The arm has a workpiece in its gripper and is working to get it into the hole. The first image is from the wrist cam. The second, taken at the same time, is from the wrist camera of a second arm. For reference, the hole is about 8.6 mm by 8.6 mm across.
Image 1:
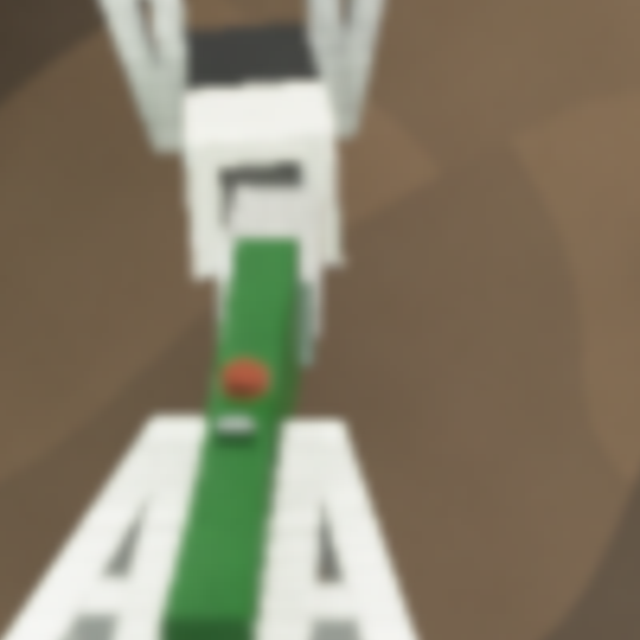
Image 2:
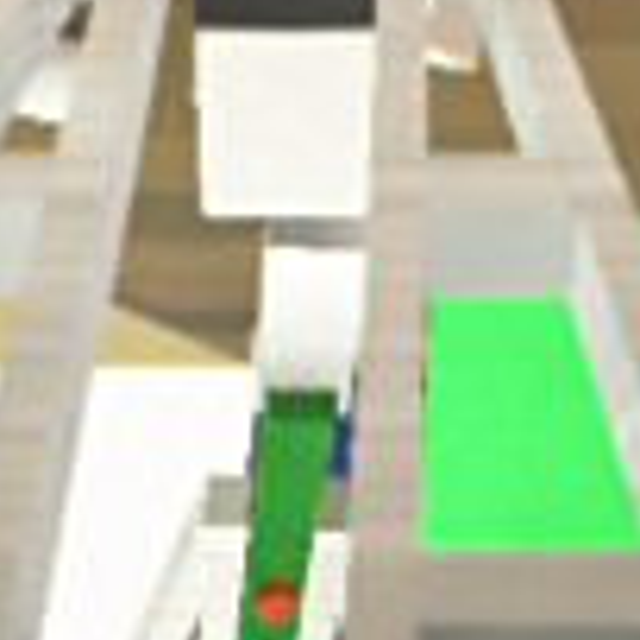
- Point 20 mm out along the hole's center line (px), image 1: (273, 281)
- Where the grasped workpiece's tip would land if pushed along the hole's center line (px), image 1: (277, 202)
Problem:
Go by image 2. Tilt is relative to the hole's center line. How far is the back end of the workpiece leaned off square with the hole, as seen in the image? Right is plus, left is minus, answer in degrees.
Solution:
-7°
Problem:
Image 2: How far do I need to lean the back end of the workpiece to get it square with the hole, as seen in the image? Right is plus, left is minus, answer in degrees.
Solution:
7°
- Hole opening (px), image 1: (264, 204)
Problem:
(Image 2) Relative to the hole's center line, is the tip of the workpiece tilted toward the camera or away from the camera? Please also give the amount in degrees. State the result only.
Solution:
Toward, 7°
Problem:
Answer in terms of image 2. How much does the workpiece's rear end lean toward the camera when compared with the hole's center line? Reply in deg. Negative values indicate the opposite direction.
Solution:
-7
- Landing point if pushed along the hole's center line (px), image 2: (320, 152)
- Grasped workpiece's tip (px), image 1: (280, 223)
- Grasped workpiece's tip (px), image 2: (321, 213)
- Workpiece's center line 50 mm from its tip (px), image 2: (267, 612)
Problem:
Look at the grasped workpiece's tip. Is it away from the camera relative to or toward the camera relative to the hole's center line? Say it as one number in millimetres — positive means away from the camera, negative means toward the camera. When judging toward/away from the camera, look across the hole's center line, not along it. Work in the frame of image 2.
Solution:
-0.1
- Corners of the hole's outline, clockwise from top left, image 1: (217, 166), (305, 159), (310, 241), (223, 248)
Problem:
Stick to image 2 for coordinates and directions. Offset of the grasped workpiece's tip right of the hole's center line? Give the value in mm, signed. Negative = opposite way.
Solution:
+1.3
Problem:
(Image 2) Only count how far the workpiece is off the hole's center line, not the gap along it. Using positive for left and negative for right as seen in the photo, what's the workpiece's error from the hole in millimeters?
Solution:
-1.3 mm
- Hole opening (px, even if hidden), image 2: (304, 152)
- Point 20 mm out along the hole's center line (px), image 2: (308, 353)
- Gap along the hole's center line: 5.9 mm
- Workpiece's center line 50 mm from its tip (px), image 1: (230, 557)
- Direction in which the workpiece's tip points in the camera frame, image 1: [0.02, -0.36, 0.93]
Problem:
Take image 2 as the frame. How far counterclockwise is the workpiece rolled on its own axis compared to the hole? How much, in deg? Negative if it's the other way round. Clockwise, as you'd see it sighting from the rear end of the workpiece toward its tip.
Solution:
-3
